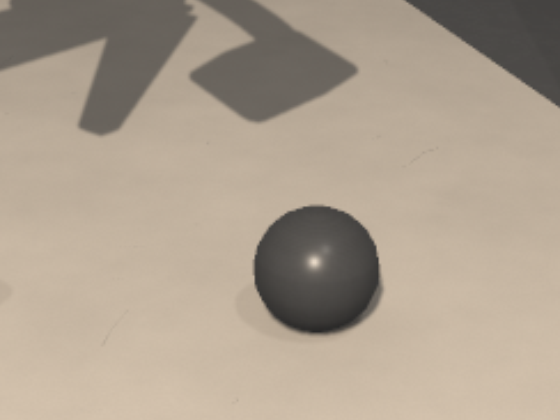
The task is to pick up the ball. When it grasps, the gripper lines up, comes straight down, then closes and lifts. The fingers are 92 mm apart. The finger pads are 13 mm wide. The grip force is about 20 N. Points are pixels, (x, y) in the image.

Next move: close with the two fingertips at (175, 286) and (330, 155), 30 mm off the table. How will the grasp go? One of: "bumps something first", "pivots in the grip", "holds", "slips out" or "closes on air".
closes on air
